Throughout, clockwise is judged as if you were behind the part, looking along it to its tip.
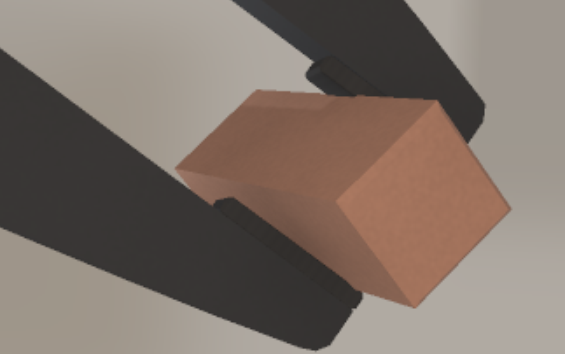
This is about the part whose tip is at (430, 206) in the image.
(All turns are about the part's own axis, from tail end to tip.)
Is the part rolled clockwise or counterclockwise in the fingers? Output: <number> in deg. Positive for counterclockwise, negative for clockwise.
11
